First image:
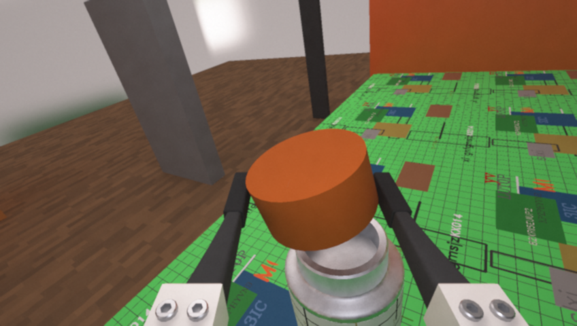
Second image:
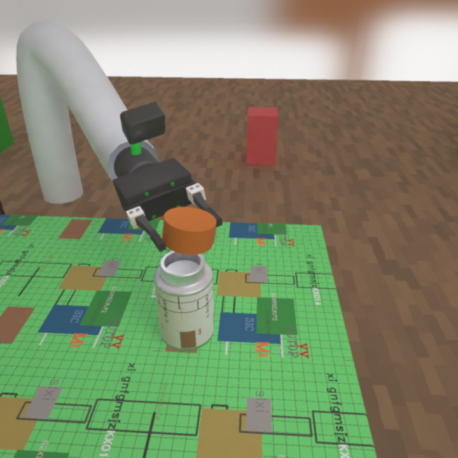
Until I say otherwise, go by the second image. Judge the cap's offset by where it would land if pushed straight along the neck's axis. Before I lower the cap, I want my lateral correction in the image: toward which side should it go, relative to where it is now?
The left.
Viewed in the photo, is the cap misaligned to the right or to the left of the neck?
Right
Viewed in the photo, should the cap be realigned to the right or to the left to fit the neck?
Left
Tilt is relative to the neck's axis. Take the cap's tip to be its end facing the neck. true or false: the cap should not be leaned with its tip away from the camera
false
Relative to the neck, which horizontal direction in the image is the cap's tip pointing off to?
Left
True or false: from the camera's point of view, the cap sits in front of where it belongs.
False
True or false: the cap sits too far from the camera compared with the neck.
True
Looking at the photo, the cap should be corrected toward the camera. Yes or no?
Yes
